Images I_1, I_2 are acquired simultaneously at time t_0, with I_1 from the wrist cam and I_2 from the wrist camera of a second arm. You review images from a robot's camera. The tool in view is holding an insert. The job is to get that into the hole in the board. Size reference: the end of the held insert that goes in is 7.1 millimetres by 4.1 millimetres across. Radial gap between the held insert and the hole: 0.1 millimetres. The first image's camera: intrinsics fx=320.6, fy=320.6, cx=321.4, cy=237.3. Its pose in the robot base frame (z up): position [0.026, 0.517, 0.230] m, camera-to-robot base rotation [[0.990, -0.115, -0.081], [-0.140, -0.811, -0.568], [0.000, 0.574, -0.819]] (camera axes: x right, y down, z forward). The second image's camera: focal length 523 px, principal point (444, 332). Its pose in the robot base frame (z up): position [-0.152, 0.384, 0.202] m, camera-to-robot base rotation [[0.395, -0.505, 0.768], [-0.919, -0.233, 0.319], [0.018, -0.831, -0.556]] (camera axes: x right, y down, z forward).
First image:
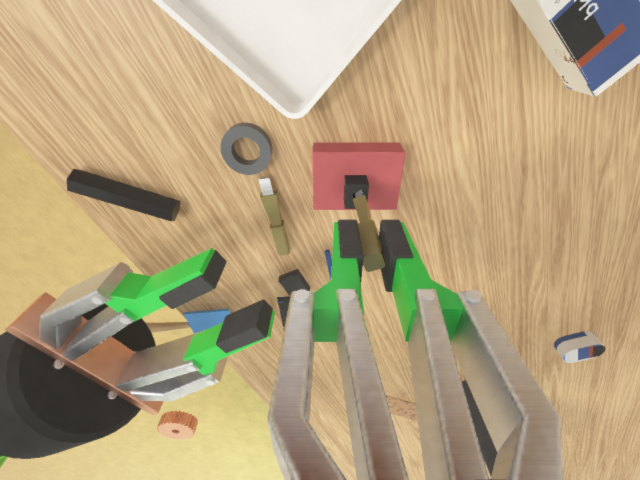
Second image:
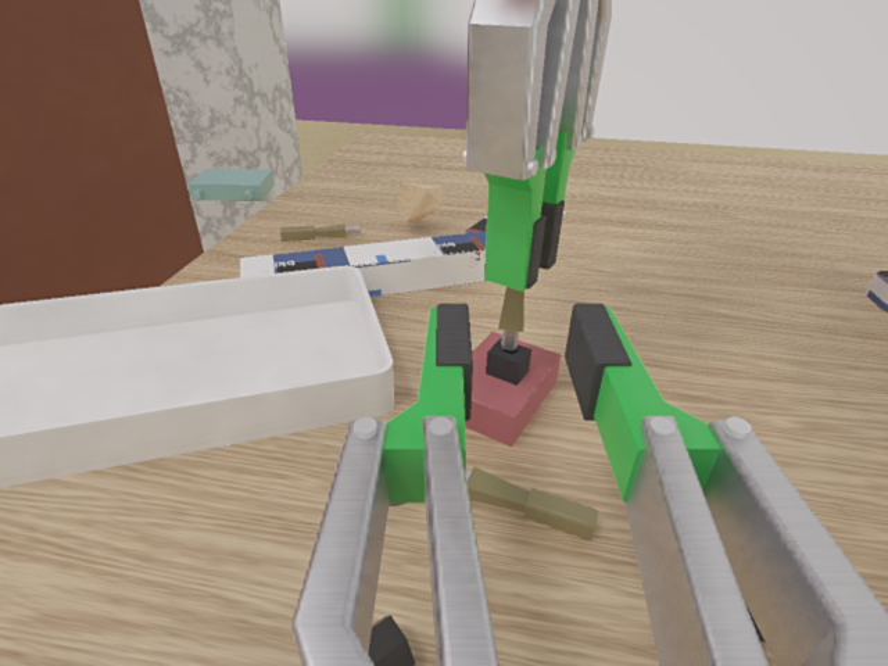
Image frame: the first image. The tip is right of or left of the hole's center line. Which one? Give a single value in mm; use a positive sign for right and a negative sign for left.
1.8

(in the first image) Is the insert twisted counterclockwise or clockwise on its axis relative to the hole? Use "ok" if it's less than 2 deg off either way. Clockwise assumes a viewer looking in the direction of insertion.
counterclockwise
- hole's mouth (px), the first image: (356, 197)
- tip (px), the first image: (359, 195)
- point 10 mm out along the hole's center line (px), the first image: (358, 205)
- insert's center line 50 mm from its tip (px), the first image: (370, 248)
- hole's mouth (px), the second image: (509, 350)
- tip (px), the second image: (509, 347)
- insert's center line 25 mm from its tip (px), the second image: (514, 299)
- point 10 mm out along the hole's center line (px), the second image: (511, 331)
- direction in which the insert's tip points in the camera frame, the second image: [-0.02, 0.83, 0.56]
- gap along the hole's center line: 0.1 mm
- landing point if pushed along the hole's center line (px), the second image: (508, 347)
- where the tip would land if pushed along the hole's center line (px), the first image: (359, 195)

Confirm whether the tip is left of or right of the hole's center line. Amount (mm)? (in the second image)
left, 0.4 mm
